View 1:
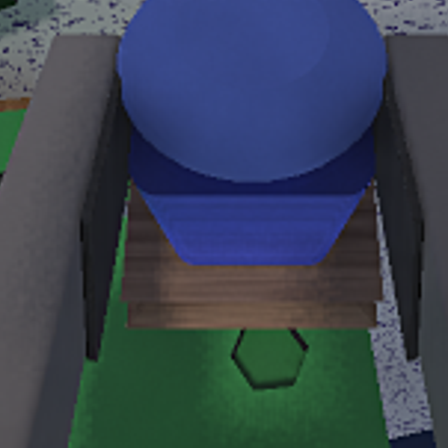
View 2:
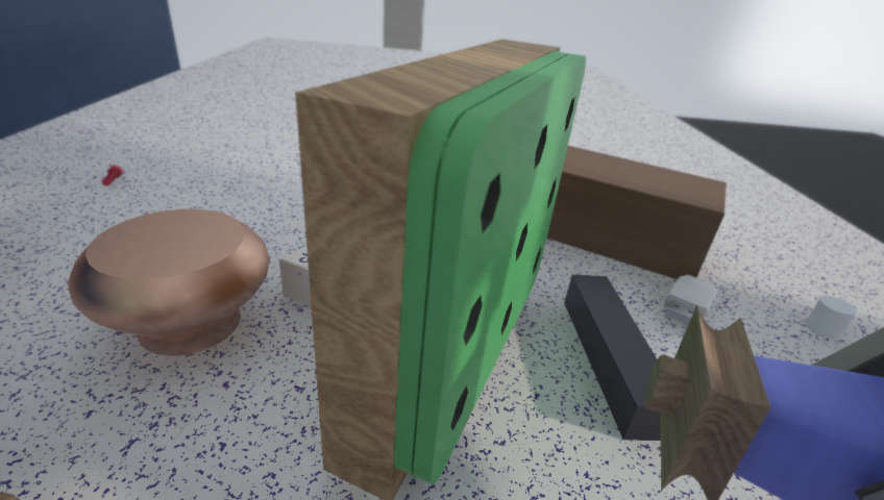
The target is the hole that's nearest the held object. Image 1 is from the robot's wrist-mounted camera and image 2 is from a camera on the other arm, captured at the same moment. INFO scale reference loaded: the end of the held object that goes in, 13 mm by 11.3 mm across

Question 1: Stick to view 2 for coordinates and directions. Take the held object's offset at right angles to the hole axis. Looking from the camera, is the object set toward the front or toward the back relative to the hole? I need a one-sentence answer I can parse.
It is set toward the back.
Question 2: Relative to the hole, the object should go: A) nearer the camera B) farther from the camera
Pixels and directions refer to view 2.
A
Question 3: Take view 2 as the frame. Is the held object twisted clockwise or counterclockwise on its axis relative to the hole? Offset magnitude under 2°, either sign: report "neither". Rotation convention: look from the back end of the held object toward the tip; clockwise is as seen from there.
Clockwise
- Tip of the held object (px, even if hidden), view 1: (252, 242)
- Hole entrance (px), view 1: (269, 351)
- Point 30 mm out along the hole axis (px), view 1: (271, 288)
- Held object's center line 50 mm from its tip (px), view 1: (252, 70)
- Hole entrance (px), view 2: (473, 320)
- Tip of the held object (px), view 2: (652, 380)
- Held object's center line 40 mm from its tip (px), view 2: (857, 450)
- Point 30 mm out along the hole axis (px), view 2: (592, 361)
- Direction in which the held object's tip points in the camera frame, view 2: [-0.91, -0.27, 0.31]
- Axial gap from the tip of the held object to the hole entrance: 44 mm
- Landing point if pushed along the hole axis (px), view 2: (476, 320)
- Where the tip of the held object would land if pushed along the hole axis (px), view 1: (252, 341)
